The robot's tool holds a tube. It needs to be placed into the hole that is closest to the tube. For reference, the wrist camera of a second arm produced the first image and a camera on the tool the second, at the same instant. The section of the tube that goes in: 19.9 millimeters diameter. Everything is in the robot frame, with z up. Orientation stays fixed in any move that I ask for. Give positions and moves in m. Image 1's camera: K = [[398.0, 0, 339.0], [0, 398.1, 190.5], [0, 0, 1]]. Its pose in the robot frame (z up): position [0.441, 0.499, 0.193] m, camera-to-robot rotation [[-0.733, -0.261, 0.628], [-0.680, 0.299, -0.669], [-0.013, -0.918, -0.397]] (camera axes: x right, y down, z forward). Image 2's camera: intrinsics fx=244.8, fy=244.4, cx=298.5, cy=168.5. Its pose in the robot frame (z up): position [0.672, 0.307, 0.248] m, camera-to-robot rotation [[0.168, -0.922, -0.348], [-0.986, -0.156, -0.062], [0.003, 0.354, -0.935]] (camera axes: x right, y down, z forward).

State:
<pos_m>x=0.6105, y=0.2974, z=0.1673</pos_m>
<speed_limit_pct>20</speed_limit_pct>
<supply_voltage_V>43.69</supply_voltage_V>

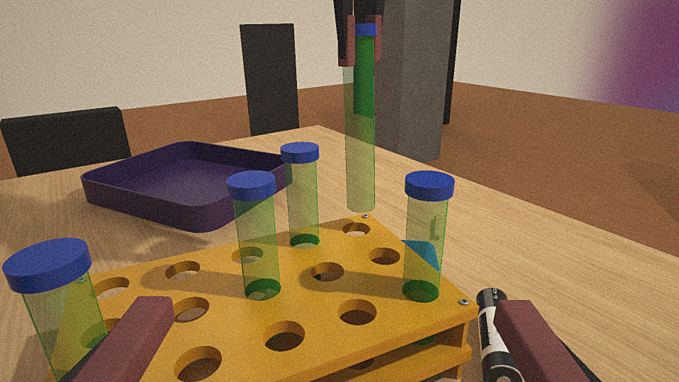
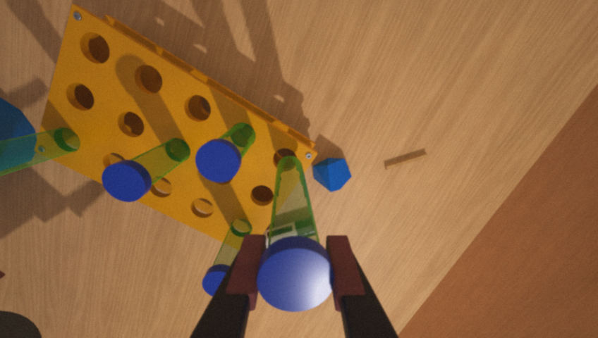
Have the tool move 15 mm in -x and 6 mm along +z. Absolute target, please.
x=0.5955, y=0.2974, z=0.1733

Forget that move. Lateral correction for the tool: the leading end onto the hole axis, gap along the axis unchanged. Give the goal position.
x=0.6110, y=0.3020, z=0.1673
